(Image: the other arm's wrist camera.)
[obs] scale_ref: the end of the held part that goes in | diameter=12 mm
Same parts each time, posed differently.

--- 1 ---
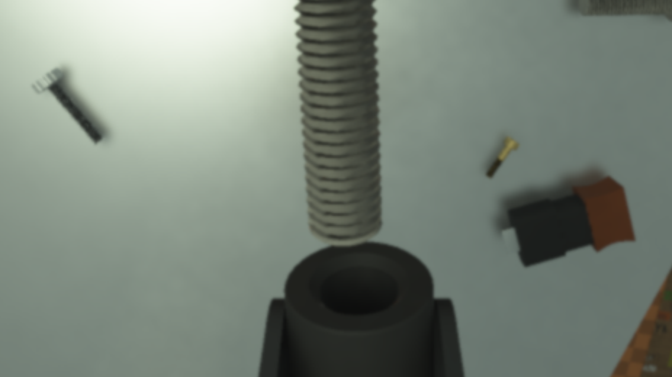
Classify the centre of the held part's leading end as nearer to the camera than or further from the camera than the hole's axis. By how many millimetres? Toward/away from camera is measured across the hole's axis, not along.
nearer, 0.8 mm
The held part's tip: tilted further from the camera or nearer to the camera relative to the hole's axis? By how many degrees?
0°
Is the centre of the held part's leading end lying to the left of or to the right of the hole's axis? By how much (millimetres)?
left, 1.7 mm
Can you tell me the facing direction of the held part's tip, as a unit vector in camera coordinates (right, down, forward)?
[0.03, 0.95, 0.32]

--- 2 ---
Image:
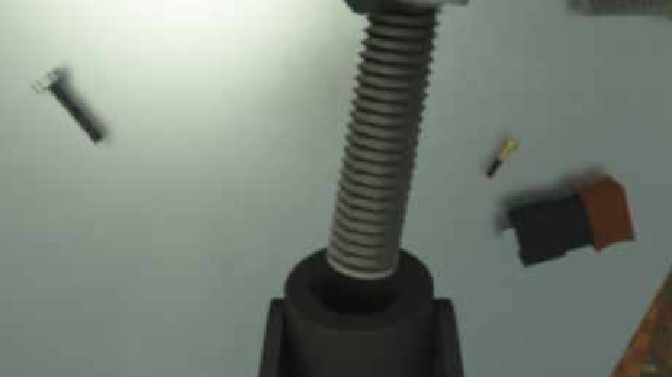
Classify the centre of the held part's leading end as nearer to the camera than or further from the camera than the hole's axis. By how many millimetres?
further, 0.1 mm
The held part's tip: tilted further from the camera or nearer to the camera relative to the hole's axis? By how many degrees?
nearer, 8°
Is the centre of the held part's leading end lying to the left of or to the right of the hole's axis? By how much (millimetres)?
right, 0.5 mm
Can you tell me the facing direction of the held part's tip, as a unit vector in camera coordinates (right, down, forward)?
[-0.16, 0.97, 0.17]

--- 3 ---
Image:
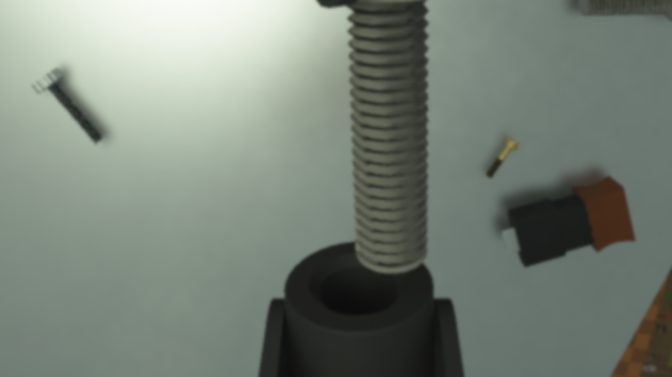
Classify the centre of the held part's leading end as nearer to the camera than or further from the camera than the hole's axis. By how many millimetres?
further, 0.5 mm
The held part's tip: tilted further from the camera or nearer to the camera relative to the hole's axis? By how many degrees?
0°
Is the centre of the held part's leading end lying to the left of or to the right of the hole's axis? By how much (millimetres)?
right, 5.5 mm
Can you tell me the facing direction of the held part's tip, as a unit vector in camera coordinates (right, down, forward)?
[0.03, 0.95, 0.32]
